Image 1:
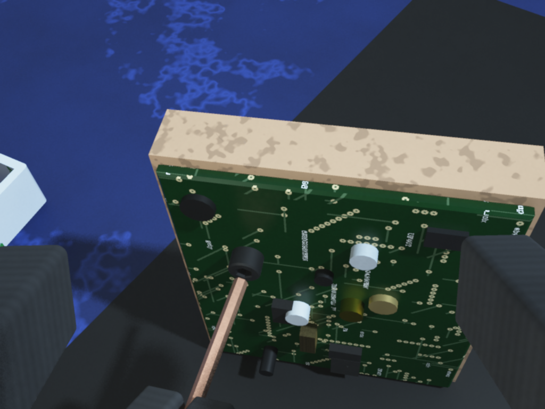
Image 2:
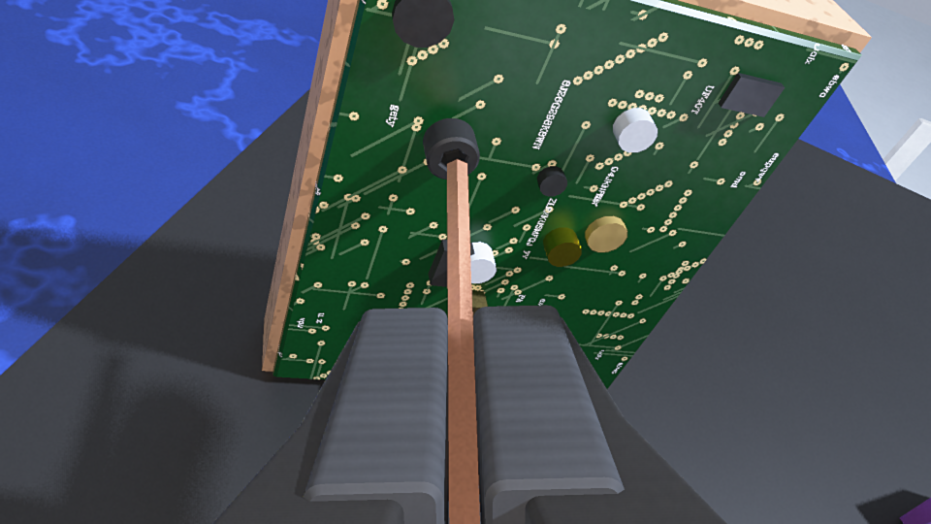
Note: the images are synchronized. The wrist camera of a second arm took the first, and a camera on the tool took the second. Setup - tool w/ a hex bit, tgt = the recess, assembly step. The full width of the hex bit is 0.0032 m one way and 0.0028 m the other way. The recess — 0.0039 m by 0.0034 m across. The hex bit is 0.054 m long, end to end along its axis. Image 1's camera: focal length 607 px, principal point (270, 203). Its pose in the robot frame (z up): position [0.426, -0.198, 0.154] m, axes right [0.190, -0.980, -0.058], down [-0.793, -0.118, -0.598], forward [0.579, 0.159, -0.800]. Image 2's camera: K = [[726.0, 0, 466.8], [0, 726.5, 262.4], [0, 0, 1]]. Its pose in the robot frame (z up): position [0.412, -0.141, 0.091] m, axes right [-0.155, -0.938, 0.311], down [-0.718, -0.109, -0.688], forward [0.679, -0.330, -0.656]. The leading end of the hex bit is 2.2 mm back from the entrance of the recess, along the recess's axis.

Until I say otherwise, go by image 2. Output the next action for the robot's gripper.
Swing the hex bit's tail end 8° right, pivoting on its tip. Turn it 19° clockwise, as seen from its tail end. Then guide it straight in.
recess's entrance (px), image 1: (243, 273)
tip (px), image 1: (241, 280)
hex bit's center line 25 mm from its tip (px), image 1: (201, 385)
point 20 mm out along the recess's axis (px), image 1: (223, 354)
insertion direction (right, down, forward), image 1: [0.19, -0.79, 0.58]
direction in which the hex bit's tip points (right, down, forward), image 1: [0.30, -0.80, 0.51]
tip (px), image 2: (457, 167)
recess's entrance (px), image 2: (453, 160)
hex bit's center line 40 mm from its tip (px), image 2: (462, 419)
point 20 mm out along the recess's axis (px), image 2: (476, 261)
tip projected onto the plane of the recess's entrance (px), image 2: (454, 157)
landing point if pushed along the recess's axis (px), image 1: (243, 272)

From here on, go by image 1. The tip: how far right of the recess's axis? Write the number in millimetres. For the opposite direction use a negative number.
0

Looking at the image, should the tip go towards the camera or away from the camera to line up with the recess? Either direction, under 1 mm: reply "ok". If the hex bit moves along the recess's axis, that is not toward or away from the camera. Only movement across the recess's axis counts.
ok
